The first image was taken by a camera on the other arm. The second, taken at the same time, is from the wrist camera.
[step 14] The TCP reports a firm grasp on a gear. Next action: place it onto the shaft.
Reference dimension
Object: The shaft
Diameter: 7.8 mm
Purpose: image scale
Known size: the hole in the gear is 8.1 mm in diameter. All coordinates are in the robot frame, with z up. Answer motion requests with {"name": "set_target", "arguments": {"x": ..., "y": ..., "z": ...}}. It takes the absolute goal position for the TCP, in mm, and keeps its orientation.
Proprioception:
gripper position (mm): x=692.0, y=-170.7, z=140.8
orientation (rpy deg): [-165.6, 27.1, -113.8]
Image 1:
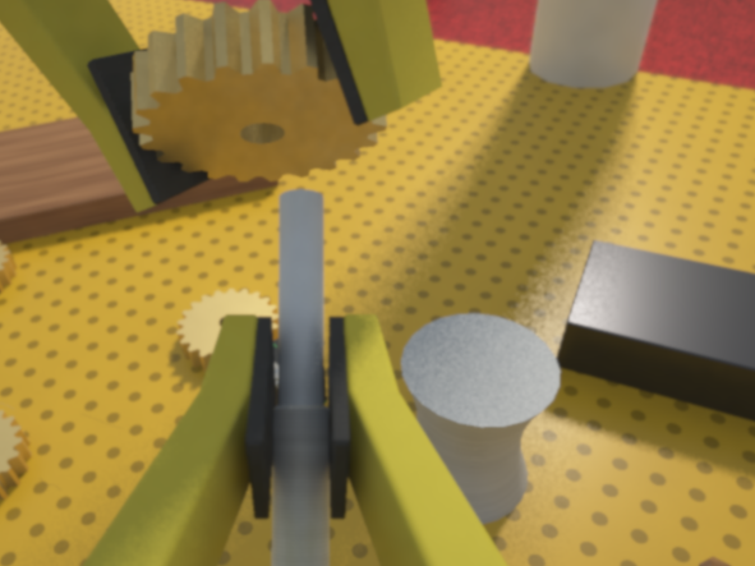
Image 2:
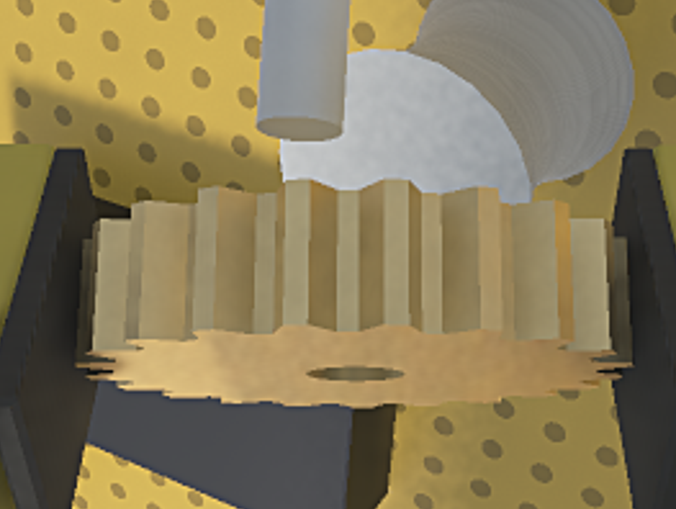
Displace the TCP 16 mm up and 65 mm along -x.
{"name": "set_target", "arguments": {"x": 627.0, "y": -170.7, "z": 156.8}}
